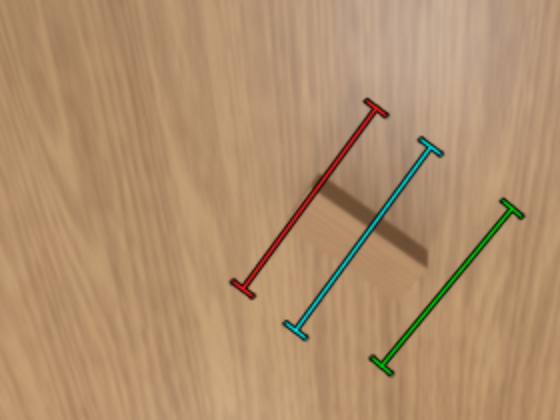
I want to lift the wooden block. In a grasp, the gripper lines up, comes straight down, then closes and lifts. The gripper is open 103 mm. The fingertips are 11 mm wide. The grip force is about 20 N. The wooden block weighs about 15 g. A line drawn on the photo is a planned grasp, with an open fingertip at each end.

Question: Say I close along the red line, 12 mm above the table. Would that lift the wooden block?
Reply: Yes.
